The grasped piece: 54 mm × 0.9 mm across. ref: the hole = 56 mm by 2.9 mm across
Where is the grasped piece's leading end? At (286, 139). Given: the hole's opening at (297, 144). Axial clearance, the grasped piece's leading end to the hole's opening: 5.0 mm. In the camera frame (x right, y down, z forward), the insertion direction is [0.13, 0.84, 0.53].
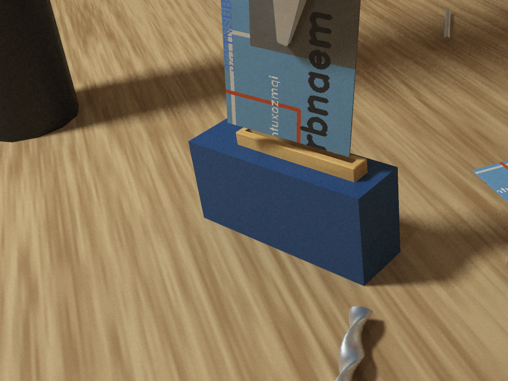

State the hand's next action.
Tilt the grasped piece's top 6 degrees left and 5 degrees away from the camera, pivoting on its bottom. Turn it 12 degrees clockwise, as seen from its top. Shift the grasped piece 4.1 mm right and 3.6 mm away from the camera. Then slide it straight in.
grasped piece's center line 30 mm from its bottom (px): (286, 71)
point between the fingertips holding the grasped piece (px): (286, 41)
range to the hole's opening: 29.2 cm
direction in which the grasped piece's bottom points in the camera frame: [0.03, 0.79, 0.61]
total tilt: 8 degrees
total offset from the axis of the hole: 5.4 mm
